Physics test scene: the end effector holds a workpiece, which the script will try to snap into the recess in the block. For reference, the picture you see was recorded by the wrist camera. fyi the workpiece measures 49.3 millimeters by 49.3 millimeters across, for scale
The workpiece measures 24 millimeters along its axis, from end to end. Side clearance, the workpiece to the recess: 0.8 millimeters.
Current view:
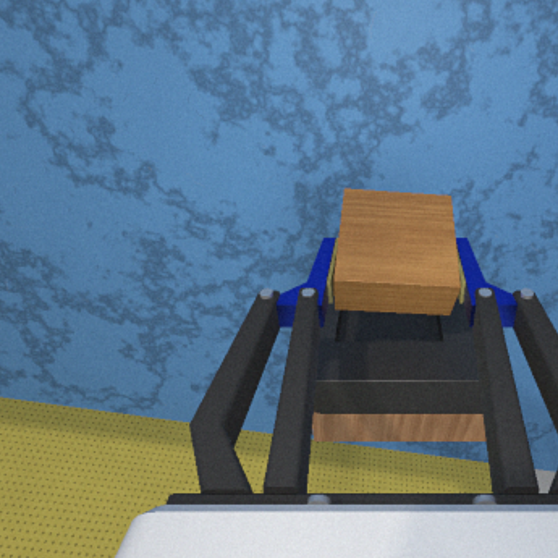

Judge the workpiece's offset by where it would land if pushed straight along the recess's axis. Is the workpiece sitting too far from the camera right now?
No

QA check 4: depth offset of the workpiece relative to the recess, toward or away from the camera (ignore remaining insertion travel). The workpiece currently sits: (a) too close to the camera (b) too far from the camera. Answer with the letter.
a

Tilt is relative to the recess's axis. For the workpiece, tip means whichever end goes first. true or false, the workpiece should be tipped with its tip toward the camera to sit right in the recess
true

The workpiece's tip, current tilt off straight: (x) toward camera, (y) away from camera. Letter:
y

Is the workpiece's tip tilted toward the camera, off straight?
No.

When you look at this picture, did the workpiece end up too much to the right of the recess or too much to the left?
right

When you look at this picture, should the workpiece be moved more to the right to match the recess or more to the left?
left

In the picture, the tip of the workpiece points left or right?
left

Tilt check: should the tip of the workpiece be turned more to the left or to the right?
right
